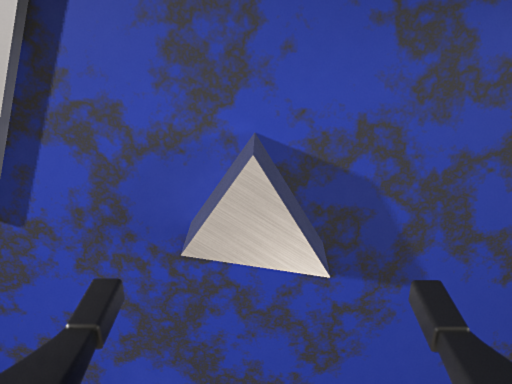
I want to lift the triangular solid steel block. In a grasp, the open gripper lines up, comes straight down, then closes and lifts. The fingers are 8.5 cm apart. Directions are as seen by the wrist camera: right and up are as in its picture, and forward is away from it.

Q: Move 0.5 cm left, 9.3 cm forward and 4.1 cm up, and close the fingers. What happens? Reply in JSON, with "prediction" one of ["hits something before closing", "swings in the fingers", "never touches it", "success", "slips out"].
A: {"prediction": "slips out"}

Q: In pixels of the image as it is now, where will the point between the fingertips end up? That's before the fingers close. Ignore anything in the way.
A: (251, 169)

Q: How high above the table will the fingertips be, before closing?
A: 3.2 cm
